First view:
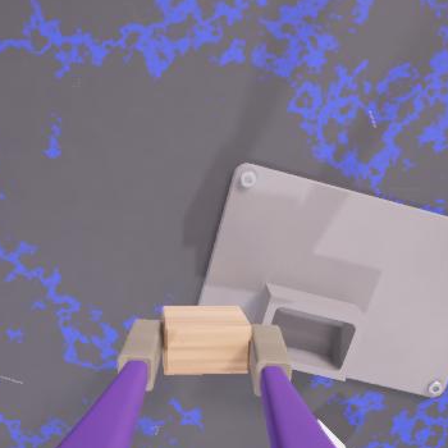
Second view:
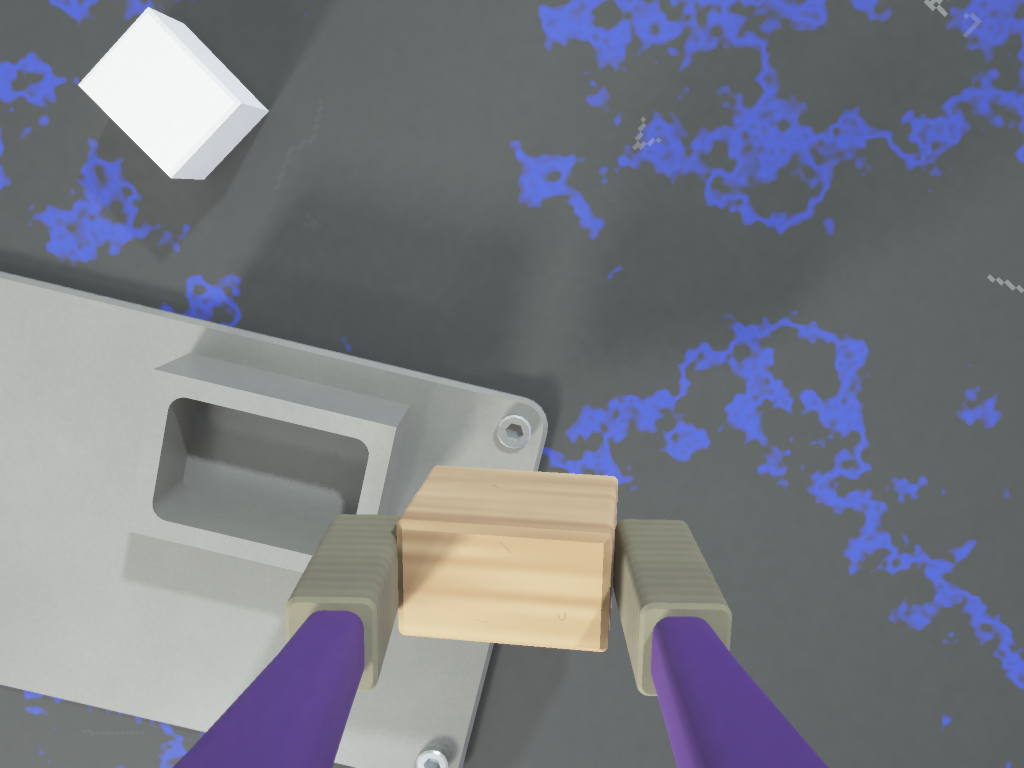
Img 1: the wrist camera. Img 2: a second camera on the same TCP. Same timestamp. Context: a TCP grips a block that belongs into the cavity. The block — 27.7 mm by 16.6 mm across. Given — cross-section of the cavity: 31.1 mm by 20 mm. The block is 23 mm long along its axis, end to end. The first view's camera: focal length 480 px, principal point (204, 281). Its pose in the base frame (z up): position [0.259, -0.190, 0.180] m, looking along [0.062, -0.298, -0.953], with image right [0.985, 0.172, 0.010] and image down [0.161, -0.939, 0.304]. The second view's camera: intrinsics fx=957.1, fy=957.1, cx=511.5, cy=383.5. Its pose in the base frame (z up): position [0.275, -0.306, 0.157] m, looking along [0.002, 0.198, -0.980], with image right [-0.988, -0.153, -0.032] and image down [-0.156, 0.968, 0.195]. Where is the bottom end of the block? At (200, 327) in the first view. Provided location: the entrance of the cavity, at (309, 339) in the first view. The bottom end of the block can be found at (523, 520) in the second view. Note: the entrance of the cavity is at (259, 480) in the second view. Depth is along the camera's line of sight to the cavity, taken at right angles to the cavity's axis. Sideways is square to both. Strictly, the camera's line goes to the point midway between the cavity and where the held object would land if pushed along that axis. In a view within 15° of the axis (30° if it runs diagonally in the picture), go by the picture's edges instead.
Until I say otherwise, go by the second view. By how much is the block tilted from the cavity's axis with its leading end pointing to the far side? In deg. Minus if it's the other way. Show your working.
Leading end at (523, 520)
20 mm back along its center line: (504, 579)
If it were straight, that would be at (520, 571)
The difference has a component of 14.9 px to the far side
At about 7.27 px/mm, that's 14.9 / 7.27 = 2.0 mm
Its back end leans asin(2.0 / 20) = 6° that way, so its leading end points to the near side
Answer: -6
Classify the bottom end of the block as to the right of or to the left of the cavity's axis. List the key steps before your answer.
Leading end at (523, 520), cavity at (259, 480)
Gap along the axis ≈ 2.0 mm
Pushed straight in, it lands at (524, 516)
Its miss has a component of 253.0 px right
Scale that way ≈ 6.55 px/mm
Offset = 253.0 / 6.55 = 38.6 mm
Answer: right
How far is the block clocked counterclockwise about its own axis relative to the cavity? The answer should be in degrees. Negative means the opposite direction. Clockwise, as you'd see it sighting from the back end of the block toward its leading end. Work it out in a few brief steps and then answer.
Across its leading end, its midline runs from (439, 514) to (610, 526)
Matched to the cavity, that would run from (441, 497) to (607, 543)
So it's rolled about 12° counterclockwise
Answer: 12
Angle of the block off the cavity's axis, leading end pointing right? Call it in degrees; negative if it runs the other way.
4
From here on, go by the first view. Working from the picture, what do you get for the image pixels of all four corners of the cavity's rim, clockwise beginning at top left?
(277, 305), (357, 325), (339, 372), (261, 354)
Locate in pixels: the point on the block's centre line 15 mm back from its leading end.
(205, 342)
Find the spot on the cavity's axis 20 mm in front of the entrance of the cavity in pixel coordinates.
(322, 364)
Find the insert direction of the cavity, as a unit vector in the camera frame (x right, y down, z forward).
[-0.01, -0.30, 0.95]
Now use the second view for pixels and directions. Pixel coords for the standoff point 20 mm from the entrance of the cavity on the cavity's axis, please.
(215, 524)
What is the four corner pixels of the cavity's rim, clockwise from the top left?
(170, 394), (371, 442), (345, 563), (149, 517)
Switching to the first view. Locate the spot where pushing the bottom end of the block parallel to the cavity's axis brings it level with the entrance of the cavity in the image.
(200, 324)
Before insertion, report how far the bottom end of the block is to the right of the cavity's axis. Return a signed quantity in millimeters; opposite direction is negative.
-37.2
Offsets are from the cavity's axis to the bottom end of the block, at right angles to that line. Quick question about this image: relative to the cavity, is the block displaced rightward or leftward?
It's displaced leftward.
